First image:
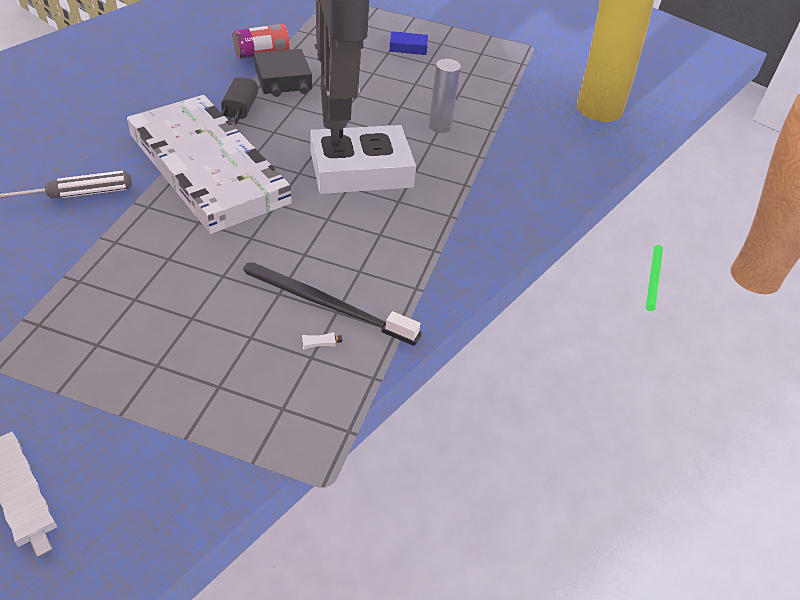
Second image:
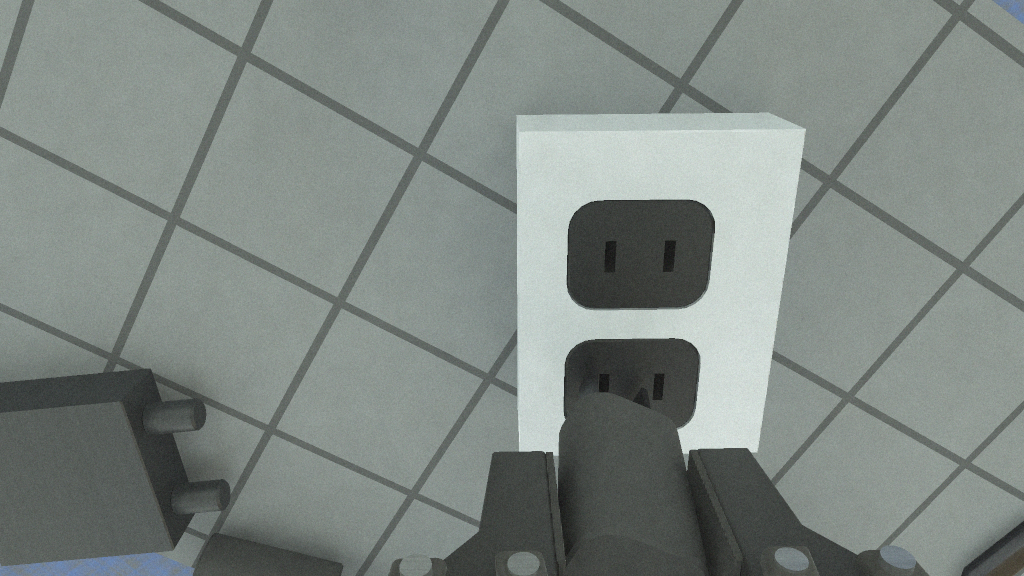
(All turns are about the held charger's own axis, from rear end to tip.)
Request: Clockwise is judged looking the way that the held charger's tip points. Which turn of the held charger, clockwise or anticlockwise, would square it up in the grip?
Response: Anticlockwise
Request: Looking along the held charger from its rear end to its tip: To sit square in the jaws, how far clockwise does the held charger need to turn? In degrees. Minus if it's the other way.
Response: -24
